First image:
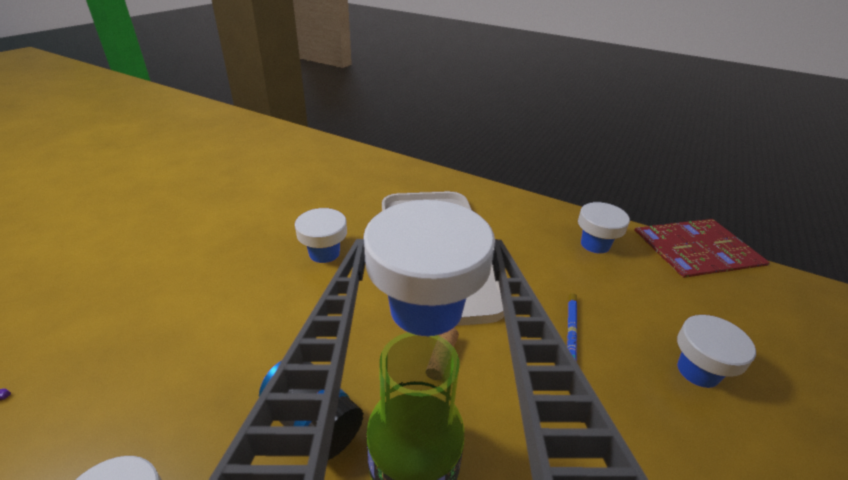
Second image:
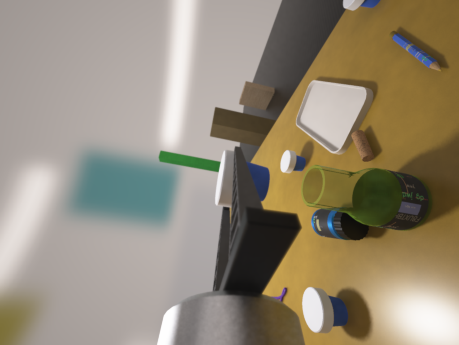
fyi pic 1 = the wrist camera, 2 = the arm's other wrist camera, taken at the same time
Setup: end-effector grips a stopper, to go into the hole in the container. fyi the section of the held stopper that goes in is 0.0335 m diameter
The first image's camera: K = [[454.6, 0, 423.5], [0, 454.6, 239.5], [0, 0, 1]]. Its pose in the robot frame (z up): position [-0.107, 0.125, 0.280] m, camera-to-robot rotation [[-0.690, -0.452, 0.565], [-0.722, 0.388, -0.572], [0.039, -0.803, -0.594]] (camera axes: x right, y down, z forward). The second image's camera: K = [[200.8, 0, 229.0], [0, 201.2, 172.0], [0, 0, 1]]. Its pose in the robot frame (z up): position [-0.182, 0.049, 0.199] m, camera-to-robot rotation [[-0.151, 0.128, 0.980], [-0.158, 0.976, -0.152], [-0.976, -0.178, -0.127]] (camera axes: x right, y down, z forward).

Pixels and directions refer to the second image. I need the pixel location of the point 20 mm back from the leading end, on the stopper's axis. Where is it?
(241, 180)
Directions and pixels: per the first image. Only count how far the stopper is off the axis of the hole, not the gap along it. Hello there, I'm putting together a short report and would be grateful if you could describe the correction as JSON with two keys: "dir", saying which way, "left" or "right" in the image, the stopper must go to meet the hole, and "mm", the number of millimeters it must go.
{"dir": "left", "mm": 2}
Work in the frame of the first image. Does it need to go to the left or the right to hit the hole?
left
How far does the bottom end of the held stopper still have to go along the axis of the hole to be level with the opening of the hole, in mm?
50 mm
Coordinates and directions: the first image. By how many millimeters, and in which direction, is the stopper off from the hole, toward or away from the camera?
13 mm toward the camera
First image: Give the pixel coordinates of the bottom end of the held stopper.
(426, 308)
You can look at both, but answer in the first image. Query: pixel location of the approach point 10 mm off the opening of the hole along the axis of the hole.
(420, 348)
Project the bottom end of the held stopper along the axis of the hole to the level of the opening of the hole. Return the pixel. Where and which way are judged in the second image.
(317, 193)
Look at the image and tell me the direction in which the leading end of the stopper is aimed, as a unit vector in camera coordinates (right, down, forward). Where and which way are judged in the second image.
[0.98, 0.17, 0.12]
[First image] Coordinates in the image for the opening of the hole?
(419, 361)
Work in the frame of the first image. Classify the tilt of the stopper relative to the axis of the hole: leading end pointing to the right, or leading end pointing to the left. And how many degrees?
1 degree right
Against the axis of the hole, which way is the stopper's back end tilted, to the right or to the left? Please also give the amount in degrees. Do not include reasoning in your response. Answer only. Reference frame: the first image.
1 degree left
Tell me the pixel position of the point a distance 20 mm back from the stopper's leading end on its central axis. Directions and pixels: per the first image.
(428, 271)
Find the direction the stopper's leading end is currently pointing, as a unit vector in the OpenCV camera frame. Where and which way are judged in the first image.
[-0.02, 0.80, 0.60]
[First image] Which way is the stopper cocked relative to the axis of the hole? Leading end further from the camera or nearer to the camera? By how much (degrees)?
0 degrees
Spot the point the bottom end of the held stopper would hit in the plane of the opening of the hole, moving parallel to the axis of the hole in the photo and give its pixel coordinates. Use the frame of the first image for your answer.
(422, 384)
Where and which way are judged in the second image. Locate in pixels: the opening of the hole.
(311, 185)
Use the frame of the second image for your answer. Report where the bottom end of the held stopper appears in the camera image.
(263, 184)
